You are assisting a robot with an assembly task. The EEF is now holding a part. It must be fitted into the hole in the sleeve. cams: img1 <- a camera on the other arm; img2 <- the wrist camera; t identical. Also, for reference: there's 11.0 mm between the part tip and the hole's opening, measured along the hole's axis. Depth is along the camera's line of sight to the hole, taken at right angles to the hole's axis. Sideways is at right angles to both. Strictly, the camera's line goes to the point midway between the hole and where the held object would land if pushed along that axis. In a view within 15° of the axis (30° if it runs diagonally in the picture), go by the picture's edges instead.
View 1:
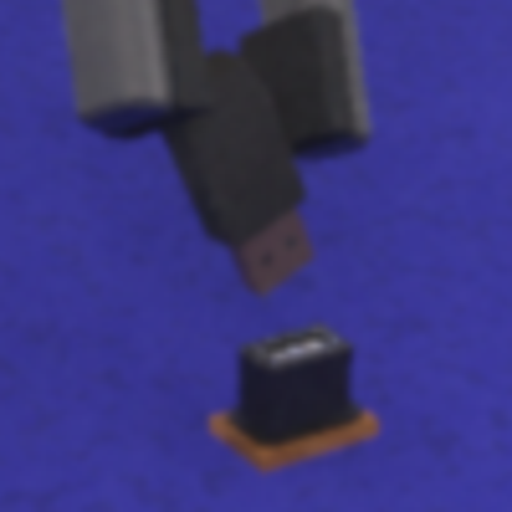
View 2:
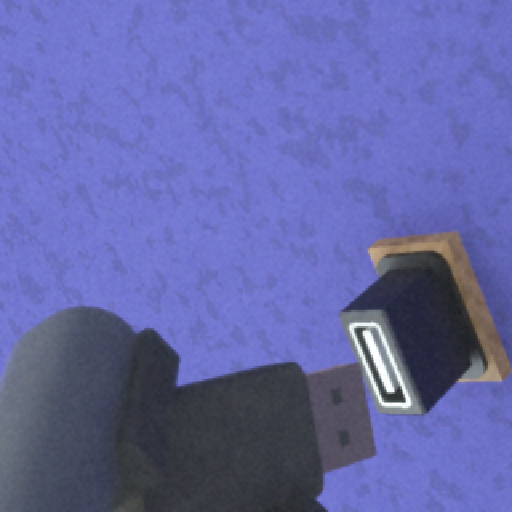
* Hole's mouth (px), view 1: (295, 344)
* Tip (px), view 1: (281, 273)
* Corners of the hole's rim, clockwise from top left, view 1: (255, 346), (319, 329), (335, 341), (272, 359)
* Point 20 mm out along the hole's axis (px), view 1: (296, 233)
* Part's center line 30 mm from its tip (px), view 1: (219, 122)
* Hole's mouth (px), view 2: (380, 364)
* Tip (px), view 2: (357, 409)
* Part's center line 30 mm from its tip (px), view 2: (182, 462)
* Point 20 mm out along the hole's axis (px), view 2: (293, 447)
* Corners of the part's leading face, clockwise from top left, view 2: (337, 364), (361, 361), (378, 455), (353, 456)
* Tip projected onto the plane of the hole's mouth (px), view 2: (403, 364)
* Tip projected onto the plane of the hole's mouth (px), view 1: (281, 333)
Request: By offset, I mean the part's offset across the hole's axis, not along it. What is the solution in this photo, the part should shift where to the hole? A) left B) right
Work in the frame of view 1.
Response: B
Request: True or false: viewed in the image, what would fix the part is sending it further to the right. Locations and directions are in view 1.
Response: True
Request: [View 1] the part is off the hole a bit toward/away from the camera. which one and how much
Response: away, 3.6 mm
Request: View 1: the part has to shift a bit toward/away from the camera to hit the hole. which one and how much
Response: toward, 3.6 mm
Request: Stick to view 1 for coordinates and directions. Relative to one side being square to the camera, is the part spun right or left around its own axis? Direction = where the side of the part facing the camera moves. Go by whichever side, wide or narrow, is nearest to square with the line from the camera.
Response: Right
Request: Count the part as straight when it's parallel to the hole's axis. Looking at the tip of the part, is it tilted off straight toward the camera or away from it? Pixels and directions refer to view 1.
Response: Away
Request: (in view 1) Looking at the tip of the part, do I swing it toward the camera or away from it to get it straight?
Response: Toward
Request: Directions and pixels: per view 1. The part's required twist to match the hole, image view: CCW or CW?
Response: CW
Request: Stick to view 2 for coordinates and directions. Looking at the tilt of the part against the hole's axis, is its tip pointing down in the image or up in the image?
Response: Down
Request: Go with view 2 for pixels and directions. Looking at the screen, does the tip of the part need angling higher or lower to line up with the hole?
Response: Higher
